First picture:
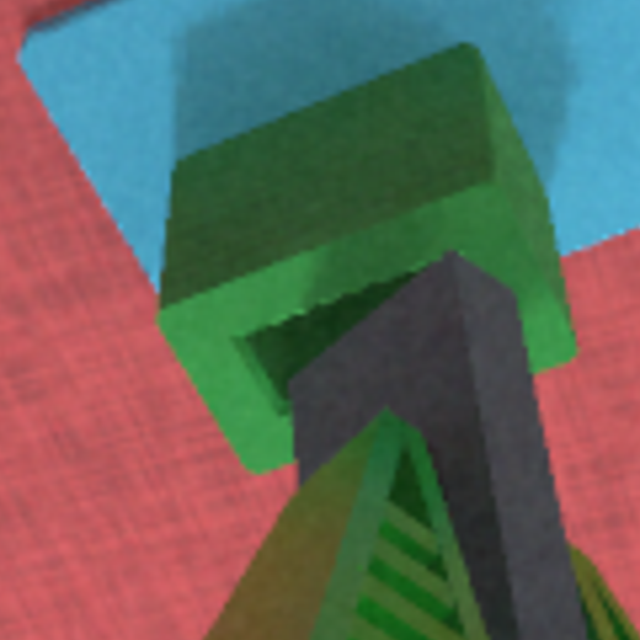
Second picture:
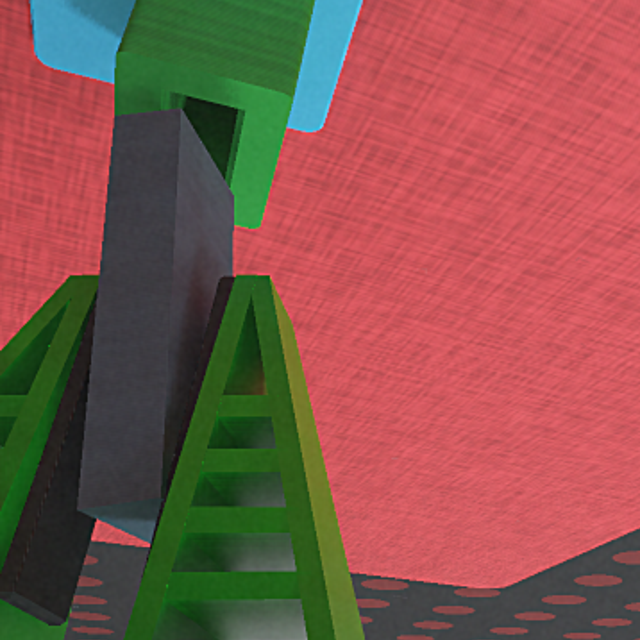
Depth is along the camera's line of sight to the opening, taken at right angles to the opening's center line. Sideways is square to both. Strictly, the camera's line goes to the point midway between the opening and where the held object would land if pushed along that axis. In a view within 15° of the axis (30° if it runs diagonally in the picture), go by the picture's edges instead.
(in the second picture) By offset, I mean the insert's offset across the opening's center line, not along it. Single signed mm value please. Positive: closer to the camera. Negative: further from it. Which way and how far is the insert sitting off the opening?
3.2
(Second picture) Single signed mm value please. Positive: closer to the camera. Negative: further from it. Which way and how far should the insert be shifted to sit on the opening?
-3.2
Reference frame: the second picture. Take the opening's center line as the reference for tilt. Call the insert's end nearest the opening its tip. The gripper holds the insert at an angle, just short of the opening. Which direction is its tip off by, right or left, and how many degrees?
Left, 10.1 degrees
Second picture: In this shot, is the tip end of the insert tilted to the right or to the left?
It's tilted to the left.
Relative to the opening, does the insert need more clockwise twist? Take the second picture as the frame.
Yes.
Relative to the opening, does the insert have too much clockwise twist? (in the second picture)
No.
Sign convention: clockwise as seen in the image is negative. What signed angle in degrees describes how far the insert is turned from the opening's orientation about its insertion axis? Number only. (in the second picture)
23.0
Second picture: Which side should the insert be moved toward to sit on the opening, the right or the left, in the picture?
right
